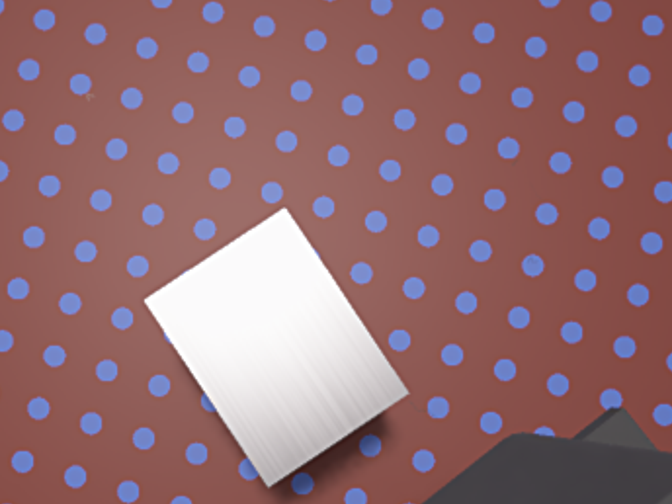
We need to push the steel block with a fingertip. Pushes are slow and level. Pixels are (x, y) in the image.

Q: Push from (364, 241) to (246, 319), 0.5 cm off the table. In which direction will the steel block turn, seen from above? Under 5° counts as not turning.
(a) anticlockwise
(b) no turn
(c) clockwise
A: a
